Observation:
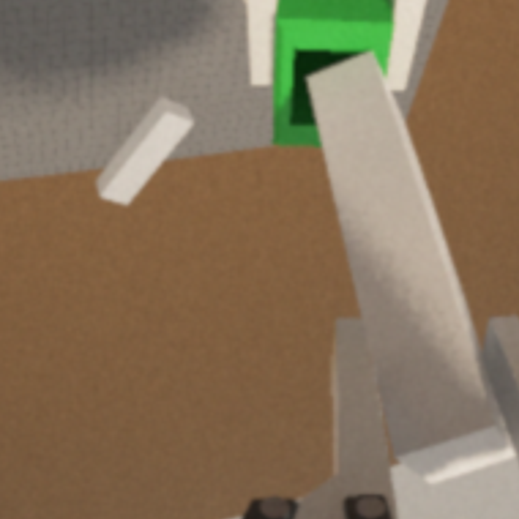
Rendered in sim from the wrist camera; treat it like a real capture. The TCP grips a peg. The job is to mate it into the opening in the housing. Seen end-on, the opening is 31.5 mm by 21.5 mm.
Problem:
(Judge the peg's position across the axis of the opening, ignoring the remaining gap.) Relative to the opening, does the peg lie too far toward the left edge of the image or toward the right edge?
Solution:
It lies too far toward the right edge.

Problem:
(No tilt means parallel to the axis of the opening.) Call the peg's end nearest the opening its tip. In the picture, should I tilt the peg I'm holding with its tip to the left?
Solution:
No

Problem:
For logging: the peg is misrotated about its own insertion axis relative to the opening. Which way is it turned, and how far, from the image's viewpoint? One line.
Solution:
counterclockwise 25 degrees

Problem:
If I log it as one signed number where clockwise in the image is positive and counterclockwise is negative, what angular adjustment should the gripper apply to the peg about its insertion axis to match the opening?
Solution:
25°

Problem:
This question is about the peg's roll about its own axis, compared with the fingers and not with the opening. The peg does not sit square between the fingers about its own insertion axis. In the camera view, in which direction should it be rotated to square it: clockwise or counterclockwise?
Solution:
Clockwise

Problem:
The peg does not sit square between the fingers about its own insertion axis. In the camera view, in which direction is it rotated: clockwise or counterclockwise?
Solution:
Counterclockwise

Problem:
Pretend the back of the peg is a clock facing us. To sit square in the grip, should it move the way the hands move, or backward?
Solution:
It should move the way the hands move, 25°.
